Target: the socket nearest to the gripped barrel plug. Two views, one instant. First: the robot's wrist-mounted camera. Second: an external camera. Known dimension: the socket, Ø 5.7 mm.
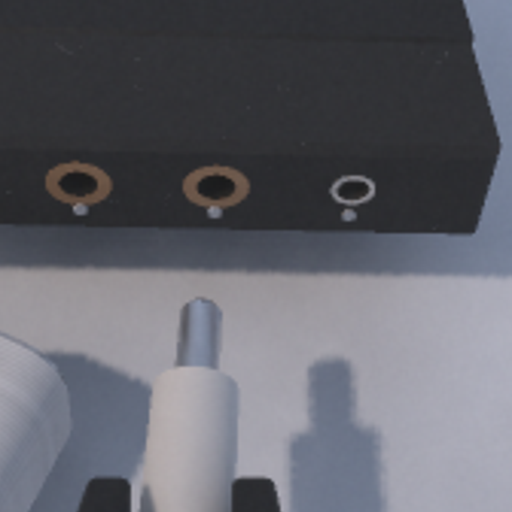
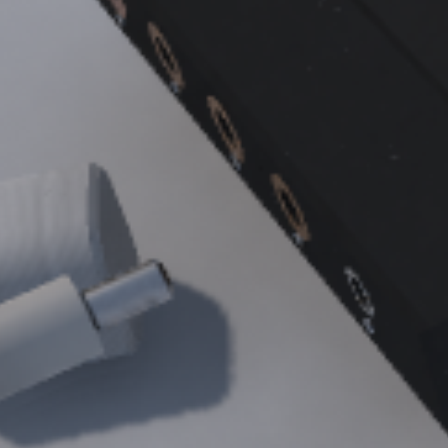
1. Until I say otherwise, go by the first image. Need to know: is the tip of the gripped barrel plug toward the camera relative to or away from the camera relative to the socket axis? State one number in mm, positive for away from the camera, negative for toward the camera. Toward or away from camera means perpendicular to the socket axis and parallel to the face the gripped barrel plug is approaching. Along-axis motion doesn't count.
2.5
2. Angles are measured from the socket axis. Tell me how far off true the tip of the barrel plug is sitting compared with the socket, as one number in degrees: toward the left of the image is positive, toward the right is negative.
-2.7°
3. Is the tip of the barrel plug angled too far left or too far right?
Too far right
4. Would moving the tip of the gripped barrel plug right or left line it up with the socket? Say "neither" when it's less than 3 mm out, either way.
neither
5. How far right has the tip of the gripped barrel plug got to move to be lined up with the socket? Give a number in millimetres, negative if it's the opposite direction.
1.8
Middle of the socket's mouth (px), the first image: (216, 187)
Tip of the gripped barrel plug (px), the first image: (201, 306)
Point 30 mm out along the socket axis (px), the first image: (214, 395)
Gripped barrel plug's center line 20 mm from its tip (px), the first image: (190, 467)
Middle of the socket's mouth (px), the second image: (290, 207)
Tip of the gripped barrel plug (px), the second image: (167, 276)
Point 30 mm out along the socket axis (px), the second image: (71, 317)
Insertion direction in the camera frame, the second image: [0.83, -0.45, 0.34]
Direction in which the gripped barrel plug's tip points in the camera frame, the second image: [0.85, -0.41, 0.32]
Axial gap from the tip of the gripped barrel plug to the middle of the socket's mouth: 17.1 mm
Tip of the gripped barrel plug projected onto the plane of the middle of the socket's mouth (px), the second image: (289, 214)
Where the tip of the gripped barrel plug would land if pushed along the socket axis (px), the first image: (203, 197)
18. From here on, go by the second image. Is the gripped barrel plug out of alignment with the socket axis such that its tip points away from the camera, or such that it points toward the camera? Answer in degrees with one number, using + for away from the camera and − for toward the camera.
-1.6
